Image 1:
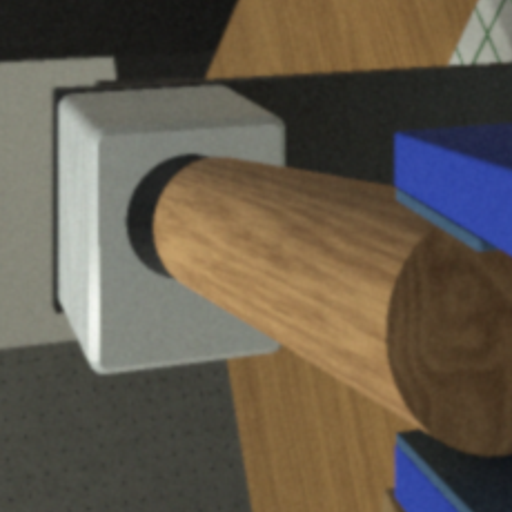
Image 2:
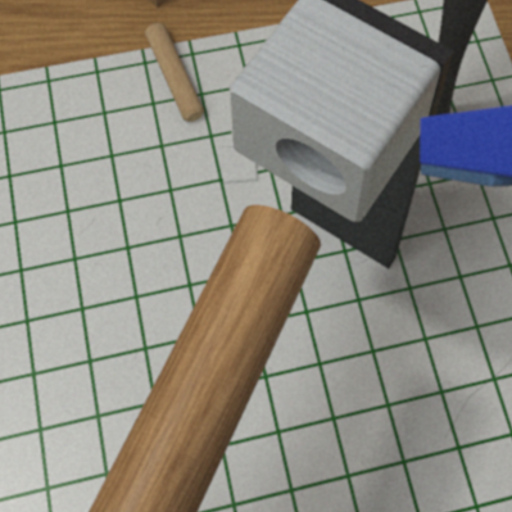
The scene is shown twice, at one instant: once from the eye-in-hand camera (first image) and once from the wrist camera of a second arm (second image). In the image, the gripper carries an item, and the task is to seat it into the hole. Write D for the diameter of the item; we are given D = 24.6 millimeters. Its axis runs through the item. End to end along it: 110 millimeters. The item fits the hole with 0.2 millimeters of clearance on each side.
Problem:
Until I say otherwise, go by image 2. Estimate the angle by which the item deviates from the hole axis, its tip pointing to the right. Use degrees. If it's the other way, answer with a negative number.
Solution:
-9
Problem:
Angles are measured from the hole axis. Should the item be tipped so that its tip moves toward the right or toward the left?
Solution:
Its tip should move toward the right.
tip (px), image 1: (219, 224)
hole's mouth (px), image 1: (187, 216)
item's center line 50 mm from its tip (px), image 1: (307, 257)
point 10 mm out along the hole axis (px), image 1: (200, 229)
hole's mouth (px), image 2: (310, 166)
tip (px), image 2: (282, 228)
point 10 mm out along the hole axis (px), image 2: (291, 192)
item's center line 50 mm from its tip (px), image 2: (204, 387)
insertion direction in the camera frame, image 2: [0.54, -0.72, 0.44]
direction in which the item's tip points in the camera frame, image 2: [0.40, -0.78, 0.48]
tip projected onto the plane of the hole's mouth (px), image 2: (321, 174)
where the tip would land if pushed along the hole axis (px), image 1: (190, 197)
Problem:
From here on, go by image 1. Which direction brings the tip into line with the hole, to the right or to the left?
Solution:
left
